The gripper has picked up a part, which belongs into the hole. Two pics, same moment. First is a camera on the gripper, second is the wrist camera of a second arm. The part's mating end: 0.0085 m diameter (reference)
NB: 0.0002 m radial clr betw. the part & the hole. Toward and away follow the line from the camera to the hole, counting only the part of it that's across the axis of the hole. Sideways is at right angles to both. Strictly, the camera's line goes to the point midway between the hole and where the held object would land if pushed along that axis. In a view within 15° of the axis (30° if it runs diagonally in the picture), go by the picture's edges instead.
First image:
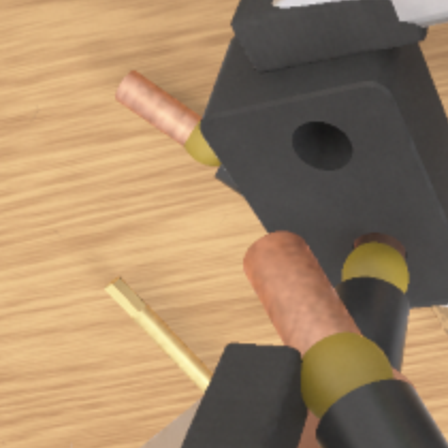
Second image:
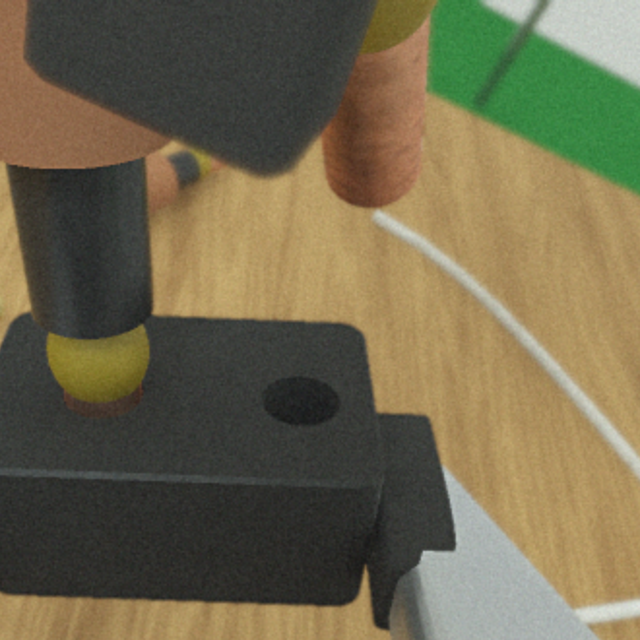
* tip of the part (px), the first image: [274, 256]
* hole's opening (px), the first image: [322, 146]
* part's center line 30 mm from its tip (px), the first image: [377, 434]
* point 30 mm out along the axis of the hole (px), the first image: [285, 299]
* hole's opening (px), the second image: [300, 400]
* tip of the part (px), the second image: [372, 168]
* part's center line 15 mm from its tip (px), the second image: [368, 37]
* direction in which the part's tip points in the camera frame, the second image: [0.16, 0.28, 0.95]
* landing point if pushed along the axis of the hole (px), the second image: [340, 402]
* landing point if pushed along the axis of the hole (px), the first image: [309, 121]
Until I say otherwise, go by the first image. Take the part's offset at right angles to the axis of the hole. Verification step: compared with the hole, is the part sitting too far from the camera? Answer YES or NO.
NO
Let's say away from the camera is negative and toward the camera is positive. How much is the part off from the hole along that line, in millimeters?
+4 mm
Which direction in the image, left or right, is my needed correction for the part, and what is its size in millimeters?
Right, 3 mm
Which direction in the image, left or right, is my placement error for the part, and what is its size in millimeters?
Left, 3 mm
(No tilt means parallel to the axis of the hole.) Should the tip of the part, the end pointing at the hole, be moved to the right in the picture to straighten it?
Yes
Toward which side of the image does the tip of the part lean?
Left
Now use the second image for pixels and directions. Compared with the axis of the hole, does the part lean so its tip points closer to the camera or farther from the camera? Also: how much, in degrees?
farther, 31°
